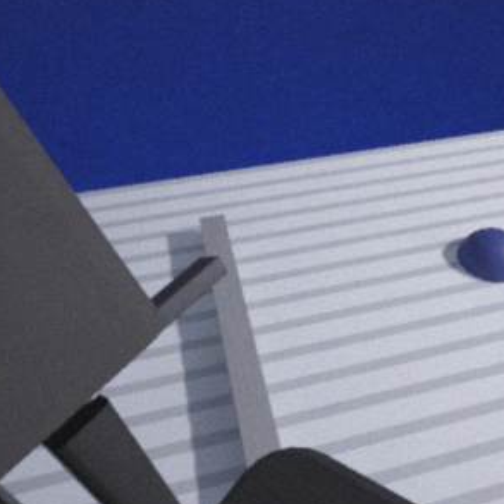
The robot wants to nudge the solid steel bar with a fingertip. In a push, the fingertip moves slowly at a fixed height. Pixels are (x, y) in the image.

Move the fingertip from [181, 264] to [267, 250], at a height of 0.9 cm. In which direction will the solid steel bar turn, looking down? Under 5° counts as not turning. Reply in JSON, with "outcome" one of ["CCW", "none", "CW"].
{"outcome": "CW"}
